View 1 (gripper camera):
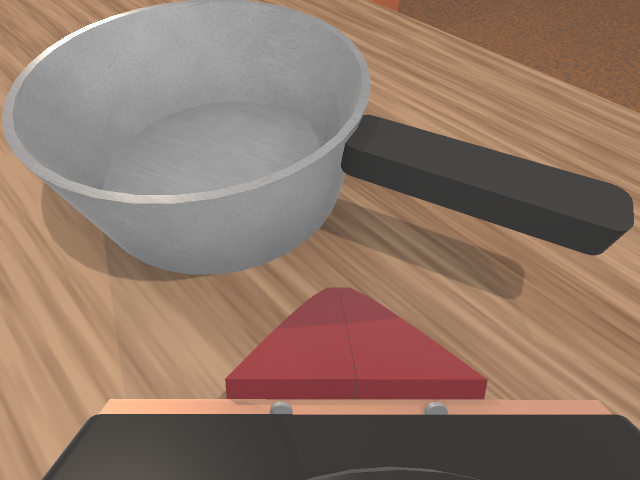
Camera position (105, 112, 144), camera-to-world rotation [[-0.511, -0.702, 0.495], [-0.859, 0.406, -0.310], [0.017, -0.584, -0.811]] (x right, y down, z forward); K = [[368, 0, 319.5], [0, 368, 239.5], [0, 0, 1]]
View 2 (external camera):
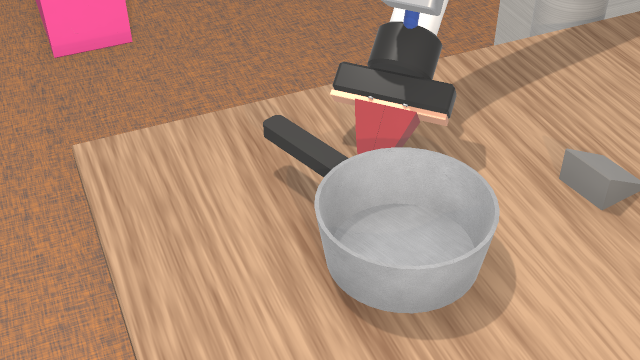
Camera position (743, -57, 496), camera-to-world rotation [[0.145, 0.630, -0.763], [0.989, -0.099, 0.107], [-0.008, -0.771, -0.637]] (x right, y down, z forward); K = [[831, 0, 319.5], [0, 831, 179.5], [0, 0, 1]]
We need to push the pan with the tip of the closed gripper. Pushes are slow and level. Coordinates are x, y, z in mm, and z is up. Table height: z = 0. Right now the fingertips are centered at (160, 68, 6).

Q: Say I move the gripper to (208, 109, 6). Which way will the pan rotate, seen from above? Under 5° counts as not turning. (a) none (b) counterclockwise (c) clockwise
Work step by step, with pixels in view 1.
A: The push goes from (338, 299) to (204, 256).
In view 1, it goes mostly left.
The center of mass is at (225, 146). Projected to the push's height, it's at (231, 169).
The push's line passes below the center of mass.
Pushing left, below the center of mass, turns it clockwise.
Answer: c

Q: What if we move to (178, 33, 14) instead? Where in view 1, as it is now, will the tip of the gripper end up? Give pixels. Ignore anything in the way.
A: (383, 223)

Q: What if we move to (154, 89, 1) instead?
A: (302, 339)
